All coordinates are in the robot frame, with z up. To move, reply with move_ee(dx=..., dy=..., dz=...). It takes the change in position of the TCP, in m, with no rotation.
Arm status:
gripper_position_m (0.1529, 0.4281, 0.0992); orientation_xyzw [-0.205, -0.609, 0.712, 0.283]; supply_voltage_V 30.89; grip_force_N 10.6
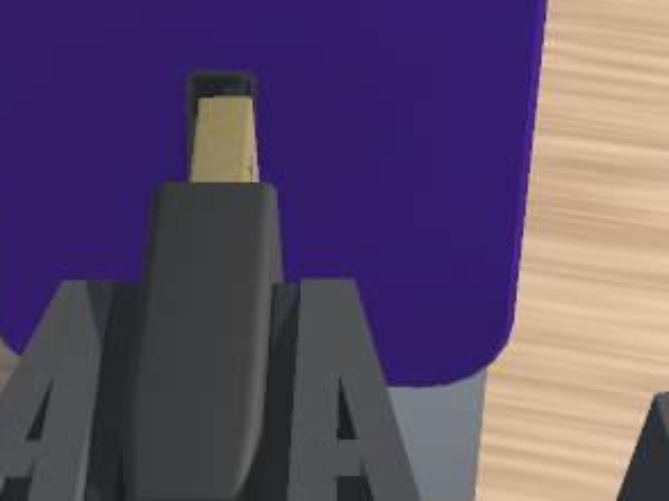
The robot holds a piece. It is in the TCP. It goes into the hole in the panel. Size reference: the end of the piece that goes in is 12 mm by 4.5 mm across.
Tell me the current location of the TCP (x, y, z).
(0.1529, 0.4281, 0.0992)
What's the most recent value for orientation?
[-0.205, -0.609, 0.712, 0.283]
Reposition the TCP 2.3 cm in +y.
move_ee(dx=0.0000, dy=0.0230, dz=0.0000)
